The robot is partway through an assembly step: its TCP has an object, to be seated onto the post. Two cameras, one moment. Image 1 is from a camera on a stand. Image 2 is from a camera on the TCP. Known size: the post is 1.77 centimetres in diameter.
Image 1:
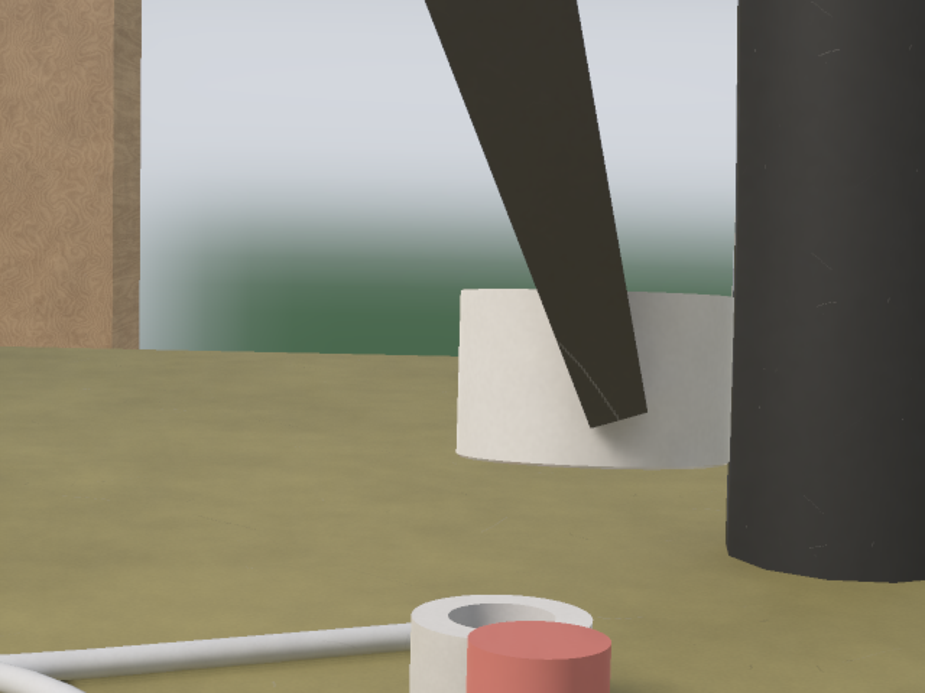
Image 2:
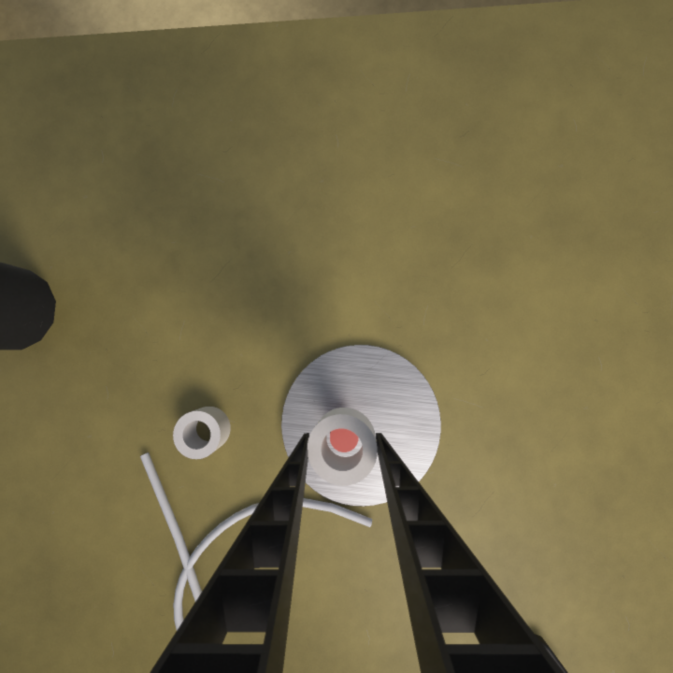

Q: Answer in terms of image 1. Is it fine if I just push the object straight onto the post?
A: No. Tilt the object's back end 6° toward the viewer, pivoting on its leading end. Move the object 5.7 mm to the left. Then push it straight on.
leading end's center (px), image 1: (592, 458)
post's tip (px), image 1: (539, 639)
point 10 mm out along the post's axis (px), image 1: (541, 559)
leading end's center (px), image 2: (344, 438)
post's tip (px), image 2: (344, 437)
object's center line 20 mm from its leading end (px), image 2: (341, 449)
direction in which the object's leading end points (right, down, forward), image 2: [0.11, 0.05, 0.99]
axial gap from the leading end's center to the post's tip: 22.6 mm
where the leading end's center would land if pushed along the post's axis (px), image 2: (343, 428)
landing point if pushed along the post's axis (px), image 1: (585, 640)
